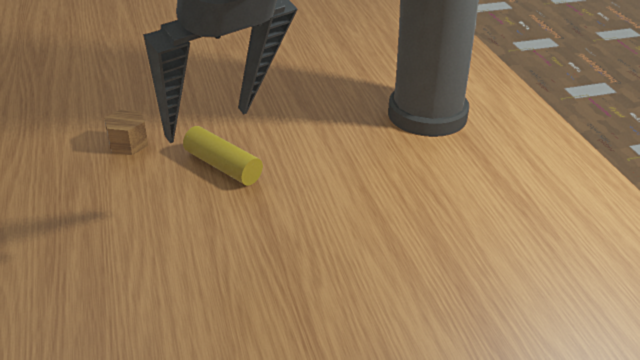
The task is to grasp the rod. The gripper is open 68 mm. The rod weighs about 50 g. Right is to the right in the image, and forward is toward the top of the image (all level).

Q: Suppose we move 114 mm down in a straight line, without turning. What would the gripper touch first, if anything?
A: The table
